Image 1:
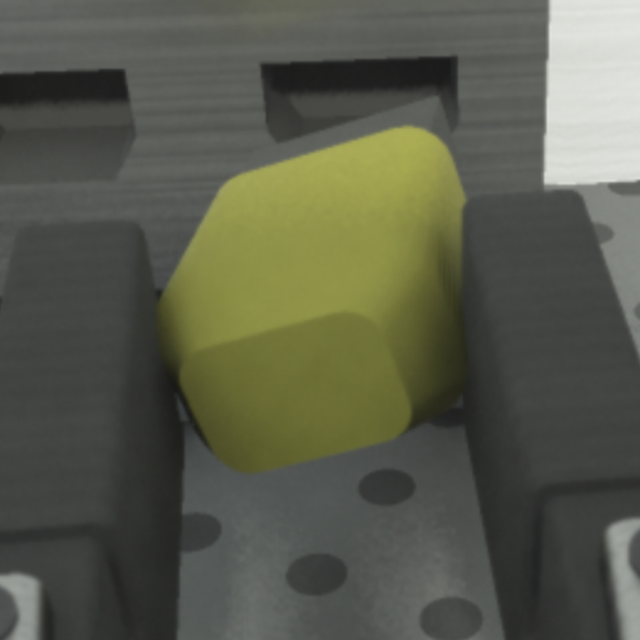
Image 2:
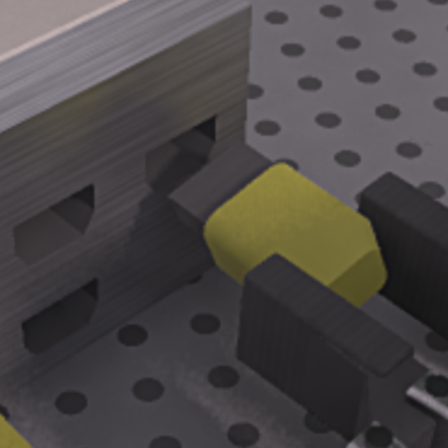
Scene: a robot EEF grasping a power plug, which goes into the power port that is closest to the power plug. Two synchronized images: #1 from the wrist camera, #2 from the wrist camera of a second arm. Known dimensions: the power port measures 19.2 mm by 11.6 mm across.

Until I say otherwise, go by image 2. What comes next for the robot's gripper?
Swing the power plug's rear end 10 degrees further from the camera, pivoting on its tip. Turn it 17 degrees clockwise, as seen from its rear end. Shift the power plug 1.3 mm toward the top of the picture and 1.5 mm nearer to the camera. Then slide it straight in.
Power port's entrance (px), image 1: (362, 116)
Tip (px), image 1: (365, 176)
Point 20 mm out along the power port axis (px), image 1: (366, 214)
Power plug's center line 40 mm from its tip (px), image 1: (301, 378)
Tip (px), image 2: (211, 185)
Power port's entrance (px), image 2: (180, 156)
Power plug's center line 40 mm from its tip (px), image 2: (343, 282)
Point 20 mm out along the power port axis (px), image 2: (251, 204)
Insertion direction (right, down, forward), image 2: [-0.69, -0.50, 0.52]
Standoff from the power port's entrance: 9.0 mm
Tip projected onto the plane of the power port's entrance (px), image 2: (180, 164)
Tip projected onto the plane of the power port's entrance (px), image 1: (363, 135)
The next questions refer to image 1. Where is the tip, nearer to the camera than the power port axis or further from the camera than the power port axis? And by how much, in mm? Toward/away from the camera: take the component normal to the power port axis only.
Further, 2.0 mm
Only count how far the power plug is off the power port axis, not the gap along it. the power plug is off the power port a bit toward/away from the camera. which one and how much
away, 2.0 mm
